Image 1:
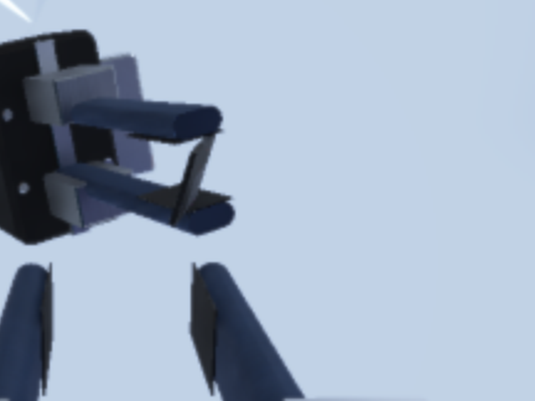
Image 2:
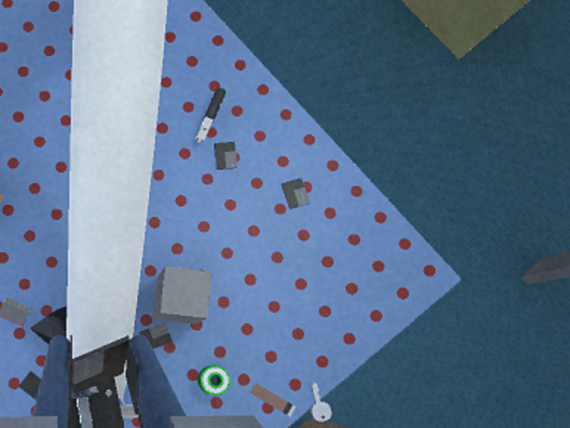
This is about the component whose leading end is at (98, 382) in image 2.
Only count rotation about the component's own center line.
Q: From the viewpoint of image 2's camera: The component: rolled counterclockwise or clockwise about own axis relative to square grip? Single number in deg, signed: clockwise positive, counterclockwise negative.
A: -25
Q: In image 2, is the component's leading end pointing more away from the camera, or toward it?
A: away
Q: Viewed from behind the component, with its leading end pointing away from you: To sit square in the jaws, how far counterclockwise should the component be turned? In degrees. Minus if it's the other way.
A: -25
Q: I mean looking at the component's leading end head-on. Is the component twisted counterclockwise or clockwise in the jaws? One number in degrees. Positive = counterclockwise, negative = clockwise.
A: -25
